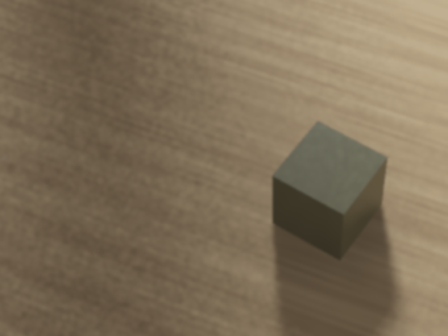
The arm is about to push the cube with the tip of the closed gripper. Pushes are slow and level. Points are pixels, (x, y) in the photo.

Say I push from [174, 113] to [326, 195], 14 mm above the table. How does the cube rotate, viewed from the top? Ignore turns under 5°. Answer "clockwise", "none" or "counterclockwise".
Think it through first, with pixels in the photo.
In the photo, it goes mostly right.
The center of mass is at [328, 190]. Projected to the push's height, it's at [329, 181].
The push's line passes below the center of mass.
Pushing right, below the center of mass, turns it counterclockwise.
Answer: counterclockwise
